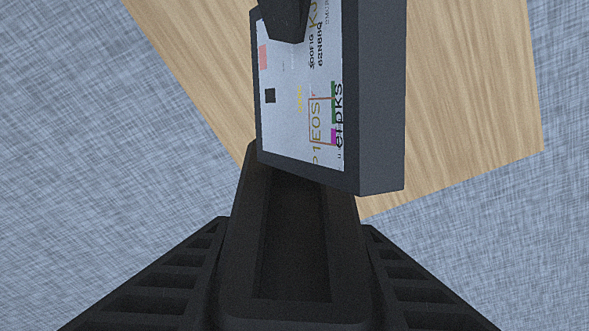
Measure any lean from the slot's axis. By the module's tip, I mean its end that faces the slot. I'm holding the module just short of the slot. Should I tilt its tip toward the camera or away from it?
Away from the camera.
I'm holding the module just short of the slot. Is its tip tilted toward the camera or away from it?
Toward the camera.
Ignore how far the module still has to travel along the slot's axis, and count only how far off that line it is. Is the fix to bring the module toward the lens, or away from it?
Toward the lens, 2.7 mm.
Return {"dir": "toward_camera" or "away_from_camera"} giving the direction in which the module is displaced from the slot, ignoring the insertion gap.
{"dir": "away_from_camera"}
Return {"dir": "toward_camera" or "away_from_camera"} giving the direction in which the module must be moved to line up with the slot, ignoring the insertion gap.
{"dir": "toward_camera"}
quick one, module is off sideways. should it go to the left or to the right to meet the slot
to the left
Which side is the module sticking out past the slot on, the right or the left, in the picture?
right
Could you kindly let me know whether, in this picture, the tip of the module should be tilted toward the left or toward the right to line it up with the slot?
The tip should be tilted toward the left.
